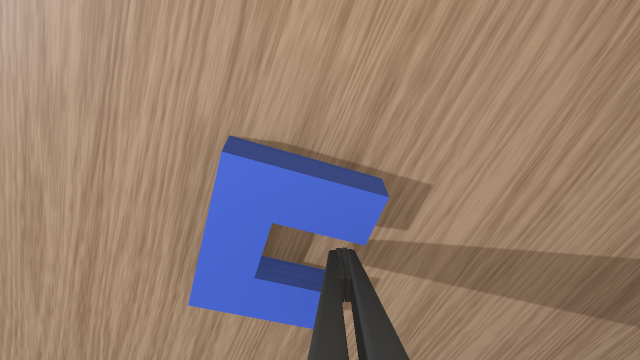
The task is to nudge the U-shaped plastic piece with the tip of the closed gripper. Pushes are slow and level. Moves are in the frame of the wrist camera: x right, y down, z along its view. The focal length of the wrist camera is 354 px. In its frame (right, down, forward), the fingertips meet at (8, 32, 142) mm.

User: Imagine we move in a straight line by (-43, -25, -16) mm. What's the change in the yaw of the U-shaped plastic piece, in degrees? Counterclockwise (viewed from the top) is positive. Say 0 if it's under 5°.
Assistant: 20
